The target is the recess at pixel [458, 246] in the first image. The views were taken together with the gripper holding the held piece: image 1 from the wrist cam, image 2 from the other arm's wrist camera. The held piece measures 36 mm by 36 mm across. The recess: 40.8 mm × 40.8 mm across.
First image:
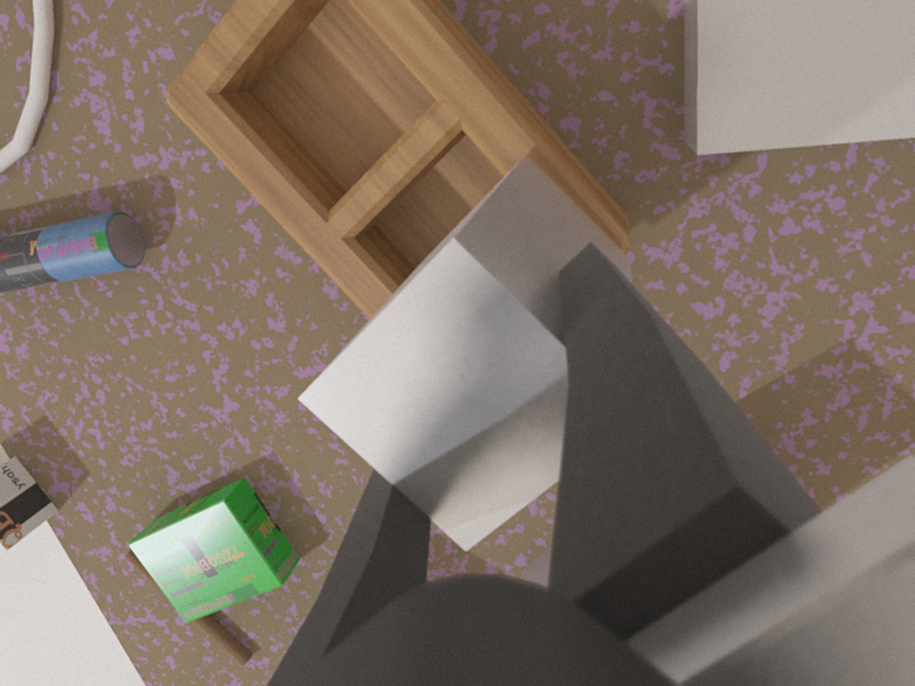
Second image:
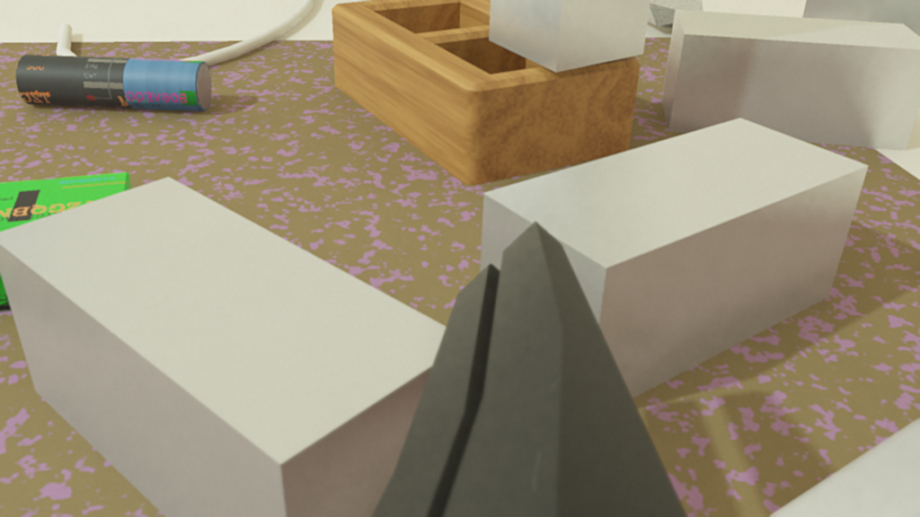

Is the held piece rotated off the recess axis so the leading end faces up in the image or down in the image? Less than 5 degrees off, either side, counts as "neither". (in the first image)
neither
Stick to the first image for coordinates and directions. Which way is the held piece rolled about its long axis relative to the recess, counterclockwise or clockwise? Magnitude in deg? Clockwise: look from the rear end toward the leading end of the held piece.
Counterclockwise, 3 degrees
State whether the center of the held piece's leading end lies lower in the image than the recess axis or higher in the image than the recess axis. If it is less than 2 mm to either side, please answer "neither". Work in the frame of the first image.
neither
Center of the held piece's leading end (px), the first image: (526, 257)
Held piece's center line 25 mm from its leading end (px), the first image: (513, 287)
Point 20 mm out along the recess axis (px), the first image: (440, 265)
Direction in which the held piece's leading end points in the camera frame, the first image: [0.20, -0.37, 0.91]
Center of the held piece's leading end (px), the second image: (564, 47)
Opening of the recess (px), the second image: (512, 47)
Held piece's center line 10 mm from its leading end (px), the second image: (567, 16)
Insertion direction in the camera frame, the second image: [-0.03, 0.86, 0.50]
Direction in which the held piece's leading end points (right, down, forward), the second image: [-0.03, 0.85, 0.53]
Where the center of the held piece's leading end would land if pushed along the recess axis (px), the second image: (564, 53)
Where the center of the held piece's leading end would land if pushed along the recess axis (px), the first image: (527, 255)
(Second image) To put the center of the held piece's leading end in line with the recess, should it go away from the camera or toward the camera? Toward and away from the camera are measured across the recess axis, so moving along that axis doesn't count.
Away
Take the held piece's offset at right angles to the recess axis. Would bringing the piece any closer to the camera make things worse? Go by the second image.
Yes
